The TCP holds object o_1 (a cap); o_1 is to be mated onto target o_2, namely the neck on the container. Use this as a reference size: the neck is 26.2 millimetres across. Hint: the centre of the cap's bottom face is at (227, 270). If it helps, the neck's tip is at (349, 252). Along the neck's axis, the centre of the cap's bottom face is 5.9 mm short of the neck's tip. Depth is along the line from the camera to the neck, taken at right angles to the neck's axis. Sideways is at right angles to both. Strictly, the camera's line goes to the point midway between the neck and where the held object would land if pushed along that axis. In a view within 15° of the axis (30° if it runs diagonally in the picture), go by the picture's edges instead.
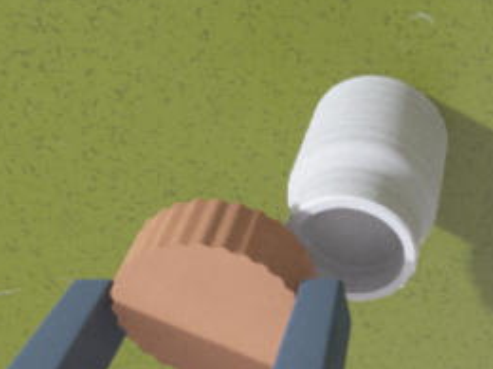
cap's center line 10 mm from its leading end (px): (213, 305)
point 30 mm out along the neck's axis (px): (320, 362)
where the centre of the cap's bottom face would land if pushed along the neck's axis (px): (235, 251)
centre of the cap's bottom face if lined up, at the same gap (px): (344, 271)
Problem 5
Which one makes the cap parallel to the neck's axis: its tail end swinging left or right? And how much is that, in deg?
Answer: 1° left
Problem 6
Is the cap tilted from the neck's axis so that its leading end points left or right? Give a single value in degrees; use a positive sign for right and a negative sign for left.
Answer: -1
